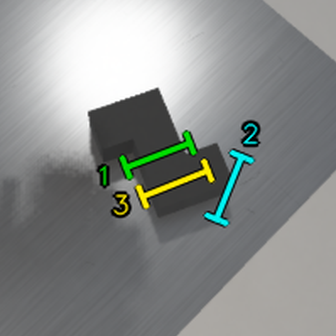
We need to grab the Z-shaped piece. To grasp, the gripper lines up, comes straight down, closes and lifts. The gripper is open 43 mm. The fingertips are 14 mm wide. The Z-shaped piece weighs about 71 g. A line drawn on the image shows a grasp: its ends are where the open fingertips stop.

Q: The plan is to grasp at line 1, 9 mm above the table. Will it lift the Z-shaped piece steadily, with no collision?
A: Yes
